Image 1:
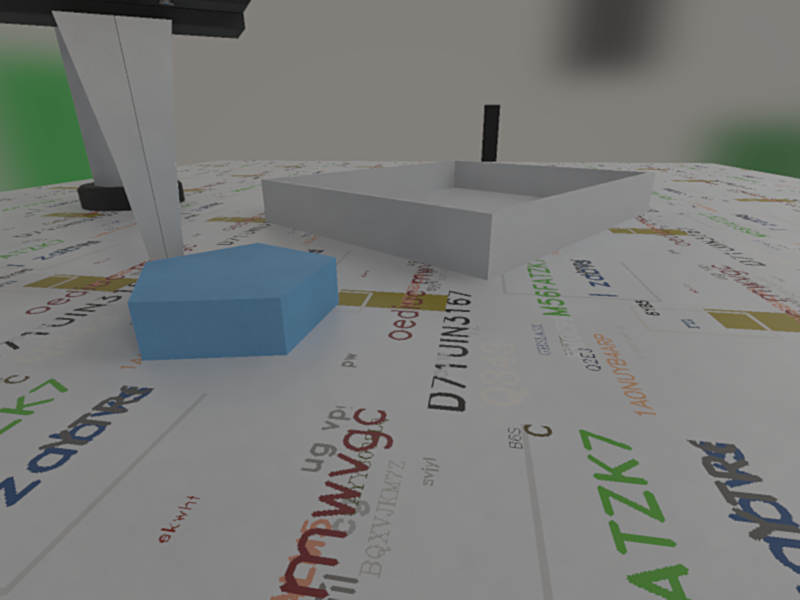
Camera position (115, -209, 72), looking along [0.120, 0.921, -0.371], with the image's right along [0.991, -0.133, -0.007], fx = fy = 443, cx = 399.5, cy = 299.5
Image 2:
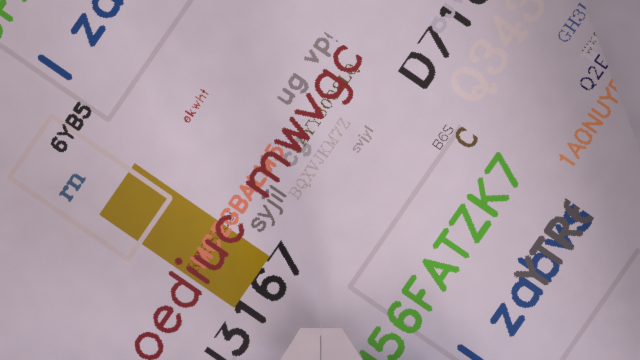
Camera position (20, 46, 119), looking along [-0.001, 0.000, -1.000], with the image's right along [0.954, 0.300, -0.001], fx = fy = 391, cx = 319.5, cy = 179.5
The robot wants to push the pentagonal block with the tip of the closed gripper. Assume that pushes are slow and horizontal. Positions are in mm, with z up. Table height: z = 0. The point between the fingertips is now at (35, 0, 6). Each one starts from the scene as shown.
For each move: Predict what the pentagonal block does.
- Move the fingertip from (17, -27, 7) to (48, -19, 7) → It slides, and turns clockwise by about 15° (seen from above).
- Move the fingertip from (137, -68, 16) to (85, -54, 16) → It slides, and turns clockwise by about 10° (seen from above).
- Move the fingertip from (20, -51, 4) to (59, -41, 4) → It slides along with almost no turn.
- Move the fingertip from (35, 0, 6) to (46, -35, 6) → It slides, and turns counterclockwise by about 20° (seen from above).
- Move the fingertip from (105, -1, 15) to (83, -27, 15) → It slides along with almost no turn.
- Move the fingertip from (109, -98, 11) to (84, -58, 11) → It slides along with almost no turn.
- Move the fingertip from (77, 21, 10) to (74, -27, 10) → It slides along with almost no turn.
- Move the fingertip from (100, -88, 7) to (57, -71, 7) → It slides, and turns clockwise by about 10° (seen from above).
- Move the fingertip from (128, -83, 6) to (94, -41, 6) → It slides, and turns counterclockwise by about 20° (seen from above).
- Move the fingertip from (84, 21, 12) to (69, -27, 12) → It slides, and turns counterclockwise by about 15° (seen from above).
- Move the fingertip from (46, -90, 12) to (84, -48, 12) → It slides, and turns counterclockwise by about 20° (seen from above).
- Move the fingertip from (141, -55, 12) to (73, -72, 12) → It slides, and turns clockwise by about 35° (seen from above).
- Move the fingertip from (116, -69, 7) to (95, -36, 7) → It slides, and turns counterclockwise by about 25° (seen from above).
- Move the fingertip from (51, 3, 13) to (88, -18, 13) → It slides, and turns clockwise by about 35° (seen from above).
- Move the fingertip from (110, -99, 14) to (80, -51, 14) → It slides along with almost no turn.
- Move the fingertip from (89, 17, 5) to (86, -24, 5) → It slides, and turns clockwise by about 15° (seen from above).
